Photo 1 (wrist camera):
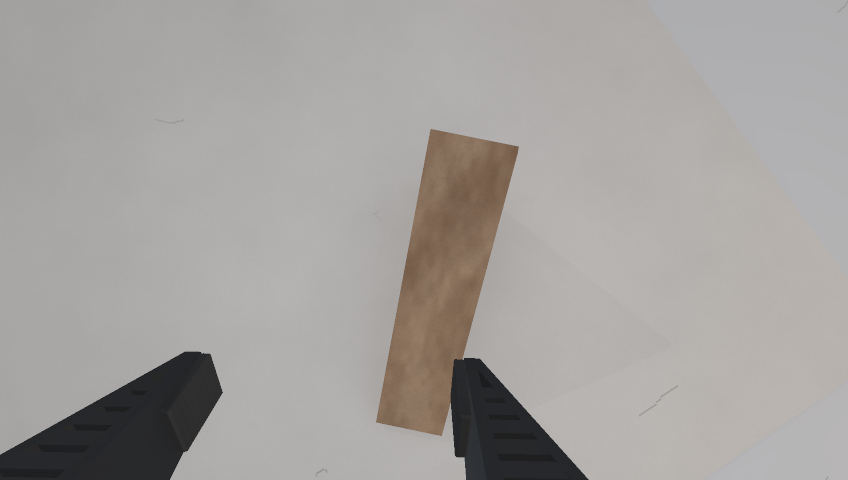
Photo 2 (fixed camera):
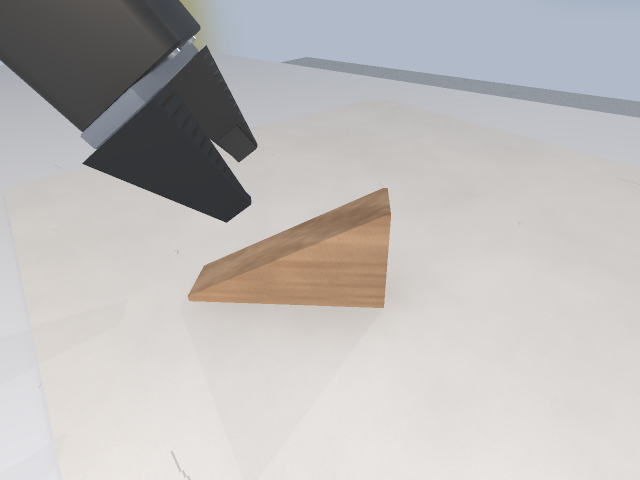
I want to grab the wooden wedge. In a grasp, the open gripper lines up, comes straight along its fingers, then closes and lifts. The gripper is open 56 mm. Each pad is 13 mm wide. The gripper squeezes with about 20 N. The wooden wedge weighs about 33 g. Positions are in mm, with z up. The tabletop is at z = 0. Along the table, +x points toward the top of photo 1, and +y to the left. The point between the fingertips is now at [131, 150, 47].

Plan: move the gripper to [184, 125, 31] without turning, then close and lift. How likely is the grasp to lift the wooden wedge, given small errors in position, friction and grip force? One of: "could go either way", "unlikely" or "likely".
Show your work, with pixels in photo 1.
Open fingertips: [343, 180] and [525, 185]
Their height above the table: 31 mm
Way in: clear.
The fingers overlap it by 14 mm from their tips.
Width at the pads: 24 mm
Once gripped, the pads press on it head-on.
Weight: about 33 g
Center of mass: [443, 264]
The pads can hold that.
Answer: likely

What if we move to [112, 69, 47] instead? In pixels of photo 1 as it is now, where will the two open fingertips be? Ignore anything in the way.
[559, 453] and [792, 458]

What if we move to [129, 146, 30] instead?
[264, 364] and [458, 368]
